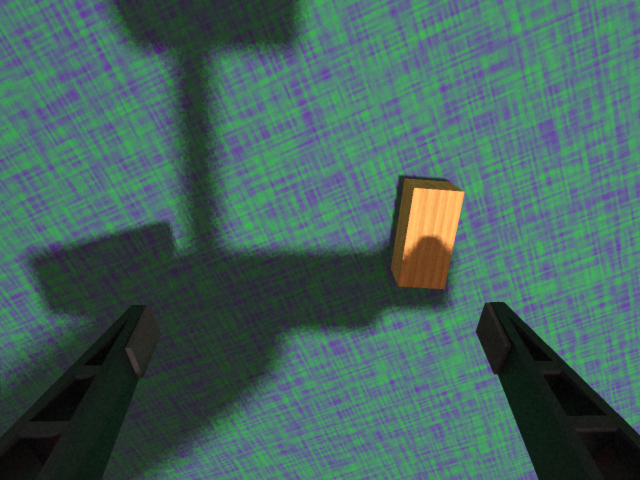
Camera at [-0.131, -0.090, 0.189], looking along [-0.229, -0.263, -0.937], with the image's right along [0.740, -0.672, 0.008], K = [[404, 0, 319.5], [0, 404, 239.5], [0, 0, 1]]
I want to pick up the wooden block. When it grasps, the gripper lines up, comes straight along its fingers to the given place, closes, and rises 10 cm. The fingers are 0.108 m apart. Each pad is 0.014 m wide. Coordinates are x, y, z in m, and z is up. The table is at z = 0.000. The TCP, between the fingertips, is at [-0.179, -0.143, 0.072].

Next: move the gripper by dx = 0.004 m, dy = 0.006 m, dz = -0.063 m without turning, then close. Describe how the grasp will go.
A finger hits the wooden block on the way in.
